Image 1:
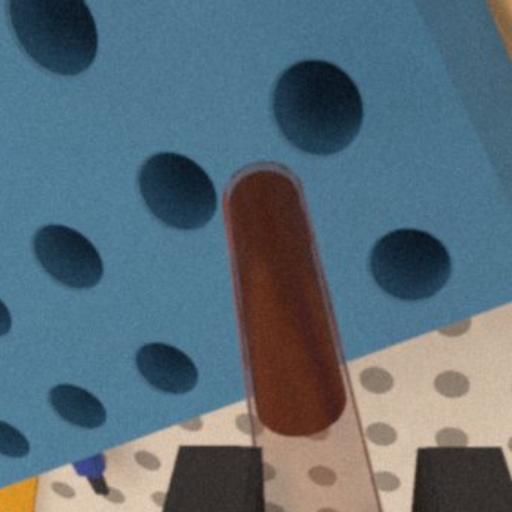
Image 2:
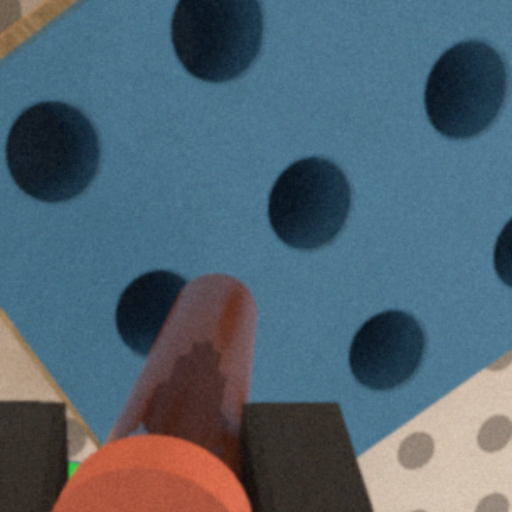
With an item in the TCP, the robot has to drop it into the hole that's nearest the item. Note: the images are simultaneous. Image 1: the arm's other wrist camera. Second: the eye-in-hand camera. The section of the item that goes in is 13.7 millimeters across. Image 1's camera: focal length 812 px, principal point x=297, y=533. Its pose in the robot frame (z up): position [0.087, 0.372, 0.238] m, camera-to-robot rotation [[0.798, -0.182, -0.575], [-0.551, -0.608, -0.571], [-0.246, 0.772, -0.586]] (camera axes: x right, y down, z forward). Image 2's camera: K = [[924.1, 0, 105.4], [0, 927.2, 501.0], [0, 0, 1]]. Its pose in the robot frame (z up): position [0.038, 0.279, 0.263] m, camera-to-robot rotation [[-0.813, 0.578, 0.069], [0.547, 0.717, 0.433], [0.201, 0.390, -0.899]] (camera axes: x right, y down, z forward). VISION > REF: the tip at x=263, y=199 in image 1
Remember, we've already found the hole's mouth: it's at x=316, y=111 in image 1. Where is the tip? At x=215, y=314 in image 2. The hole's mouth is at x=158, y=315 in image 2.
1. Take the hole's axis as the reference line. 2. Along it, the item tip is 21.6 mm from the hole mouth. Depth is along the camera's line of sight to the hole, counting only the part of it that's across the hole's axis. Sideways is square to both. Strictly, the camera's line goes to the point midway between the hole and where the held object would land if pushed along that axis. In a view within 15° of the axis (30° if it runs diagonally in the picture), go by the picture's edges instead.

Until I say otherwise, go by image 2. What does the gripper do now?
Tilt the item's rear end 21 deg right, pivoting on its tip. Shift the item 3.8 mm left and 4.5 mm down in the image. Then slide it straight in.
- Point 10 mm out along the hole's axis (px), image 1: x=302, y=139
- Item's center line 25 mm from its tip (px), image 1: x=280, y=291
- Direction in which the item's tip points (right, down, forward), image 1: [-0.12, -0.78, 0.61]
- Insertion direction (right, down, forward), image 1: [0.25, -0.77, 0.59]
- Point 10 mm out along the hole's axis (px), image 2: x=172, y=327
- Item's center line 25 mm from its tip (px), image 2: x=203, y=354
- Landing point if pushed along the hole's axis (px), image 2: x=179, y=290
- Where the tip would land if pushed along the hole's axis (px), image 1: x=295, y=134
